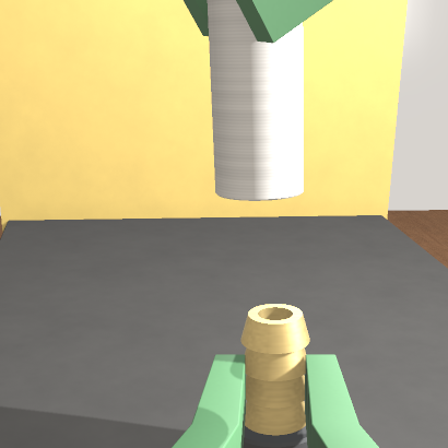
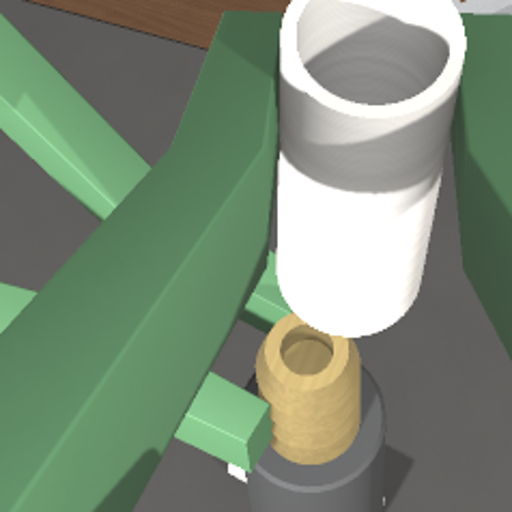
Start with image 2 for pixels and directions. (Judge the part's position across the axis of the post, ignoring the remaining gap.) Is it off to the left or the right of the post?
right
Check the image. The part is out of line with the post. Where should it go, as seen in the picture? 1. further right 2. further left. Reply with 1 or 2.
2
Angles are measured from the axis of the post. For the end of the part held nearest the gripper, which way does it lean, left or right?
right
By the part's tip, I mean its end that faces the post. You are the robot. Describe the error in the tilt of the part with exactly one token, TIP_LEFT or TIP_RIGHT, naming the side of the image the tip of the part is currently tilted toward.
TIP_LEFT
